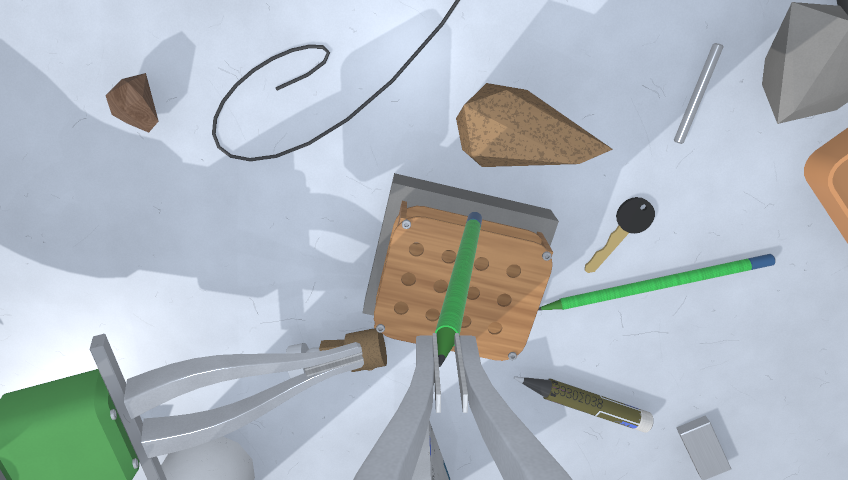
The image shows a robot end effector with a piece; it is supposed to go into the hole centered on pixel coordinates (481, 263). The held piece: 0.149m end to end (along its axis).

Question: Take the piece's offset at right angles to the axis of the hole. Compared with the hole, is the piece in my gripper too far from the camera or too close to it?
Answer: It's too close to the camera.

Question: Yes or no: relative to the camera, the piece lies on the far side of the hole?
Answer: No

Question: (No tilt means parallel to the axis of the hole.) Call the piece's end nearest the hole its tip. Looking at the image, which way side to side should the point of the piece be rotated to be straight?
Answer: Left

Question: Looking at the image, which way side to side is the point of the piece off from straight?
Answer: Right

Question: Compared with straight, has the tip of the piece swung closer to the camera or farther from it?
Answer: farther

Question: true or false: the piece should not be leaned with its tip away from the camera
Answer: true

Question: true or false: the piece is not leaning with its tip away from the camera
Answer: false
